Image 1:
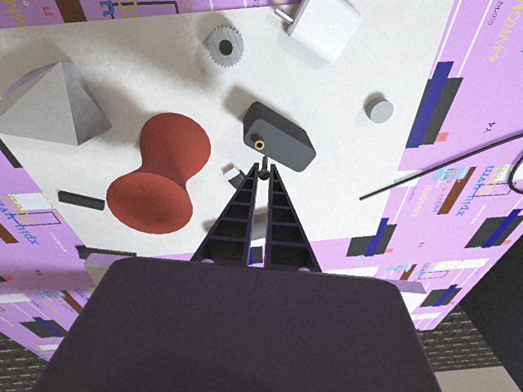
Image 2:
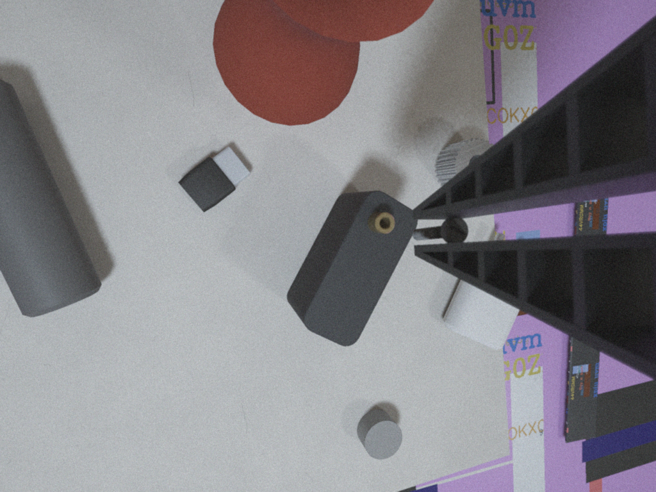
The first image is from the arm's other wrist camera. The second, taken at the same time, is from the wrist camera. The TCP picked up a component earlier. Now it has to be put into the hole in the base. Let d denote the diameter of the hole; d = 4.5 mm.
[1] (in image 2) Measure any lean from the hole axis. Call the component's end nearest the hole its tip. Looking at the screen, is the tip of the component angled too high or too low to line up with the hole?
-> Too low
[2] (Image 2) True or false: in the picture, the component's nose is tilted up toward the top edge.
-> False
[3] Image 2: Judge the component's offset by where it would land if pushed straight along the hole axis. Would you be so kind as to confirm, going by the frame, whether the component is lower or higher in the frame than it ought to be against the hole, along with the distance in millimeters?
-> Lower, 3 mm
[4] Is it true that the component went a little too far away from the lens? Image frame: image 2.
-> Yes
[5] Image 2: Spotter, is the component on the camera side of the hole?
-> No
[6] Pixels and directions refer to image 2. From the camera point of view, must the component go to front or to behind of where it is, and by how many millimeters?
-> To front, 2 mm
